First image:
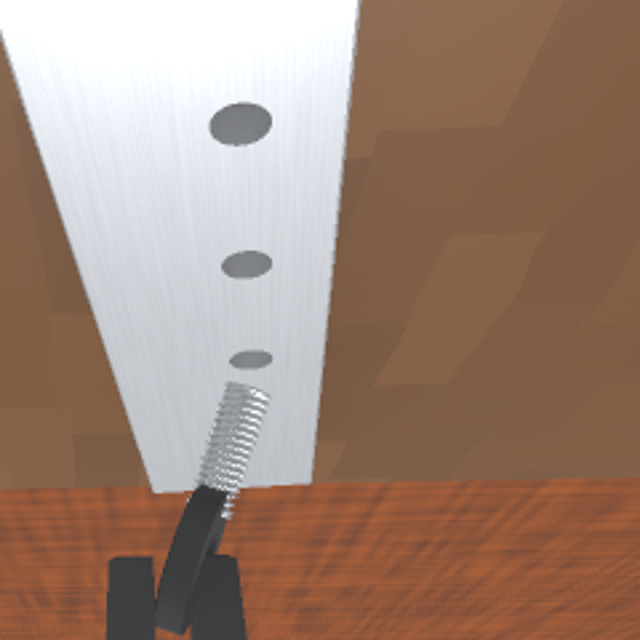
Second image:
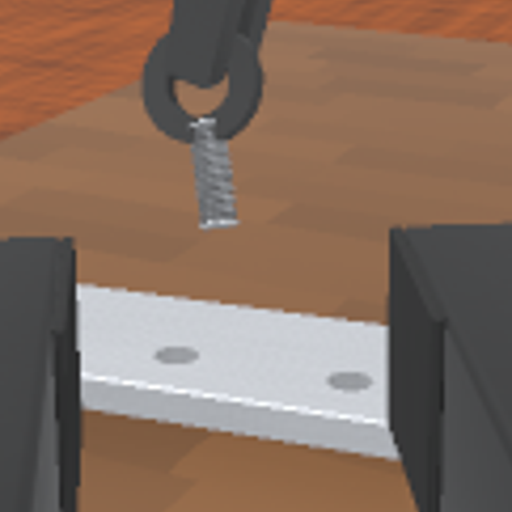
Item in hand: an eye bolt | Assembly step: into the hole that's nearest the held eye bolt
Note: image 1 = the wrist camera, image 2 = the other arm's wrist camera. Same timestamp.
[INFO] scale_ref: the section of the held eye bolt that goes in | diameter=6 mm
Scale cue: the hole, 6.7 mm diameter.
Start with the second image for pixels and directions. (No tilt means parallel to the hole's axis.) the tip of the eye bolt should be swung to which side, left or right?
left
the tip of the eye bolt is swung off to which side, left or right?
right
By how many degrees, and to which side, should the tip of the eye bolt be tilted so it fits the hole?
5.9° to the left
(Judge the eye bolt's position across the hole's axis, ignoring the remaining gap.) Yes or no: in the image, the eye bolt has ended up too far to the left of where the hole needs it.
No
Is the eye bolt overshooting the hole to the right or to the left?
right
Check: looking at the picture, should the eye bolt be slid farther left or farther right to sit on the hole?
Farther left
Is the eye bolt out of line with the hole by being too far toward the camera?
Yes
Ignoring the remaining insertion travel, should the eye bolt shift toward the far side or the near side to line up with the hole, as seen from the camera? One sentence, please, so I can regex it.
It should shift toward the far side.
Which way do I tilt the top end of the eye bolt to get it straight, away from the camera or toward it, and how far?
Toward the camera, 25.8 degrees
